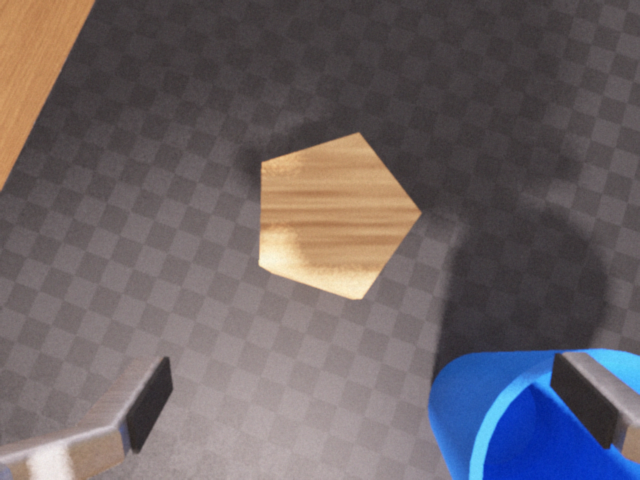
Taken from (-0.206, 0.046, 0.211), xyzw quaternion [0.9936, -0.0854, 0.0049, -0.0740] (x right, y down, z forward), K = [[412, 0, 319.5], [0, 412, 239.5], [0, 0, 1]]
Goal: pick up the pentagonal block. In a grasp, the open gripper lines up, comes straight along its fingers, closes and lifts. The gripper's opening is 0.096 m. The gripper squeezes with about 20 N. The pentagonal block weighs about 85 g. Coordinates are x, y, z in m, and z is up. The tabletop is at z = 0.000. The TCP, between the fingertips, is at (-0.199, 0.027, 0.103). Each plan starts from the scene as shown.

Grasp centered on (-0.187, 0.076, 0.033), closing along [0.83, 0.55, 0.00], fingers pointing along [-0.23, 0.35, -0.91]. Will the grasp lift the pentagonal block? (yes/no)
yes

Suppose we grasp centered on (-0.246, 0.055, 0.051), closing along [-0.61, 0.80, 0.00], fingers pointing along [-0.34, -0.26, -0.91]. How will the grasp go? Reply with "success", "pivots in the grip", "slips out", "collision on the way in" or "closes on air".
closes on air

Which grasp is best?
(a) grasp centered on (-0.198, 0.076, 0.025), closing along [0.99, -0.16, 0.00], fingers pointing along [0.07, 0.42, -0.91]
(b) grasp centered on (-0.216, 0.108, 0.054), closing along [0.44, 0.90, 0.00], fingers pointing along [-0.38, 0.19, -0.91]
(a)

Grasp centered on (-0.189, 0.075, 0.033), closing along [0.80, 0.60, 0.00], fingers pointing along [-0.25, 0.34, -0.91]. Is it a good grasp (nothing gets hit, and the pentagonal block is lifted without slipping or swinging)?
Yes.

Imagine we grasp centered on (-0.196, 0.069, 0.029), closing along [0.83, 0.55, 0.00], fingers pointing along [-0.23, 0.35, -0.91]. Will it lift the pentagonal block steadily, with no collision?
Yes

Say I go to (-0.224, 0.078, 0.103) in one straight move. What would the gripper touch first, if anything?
Nothing
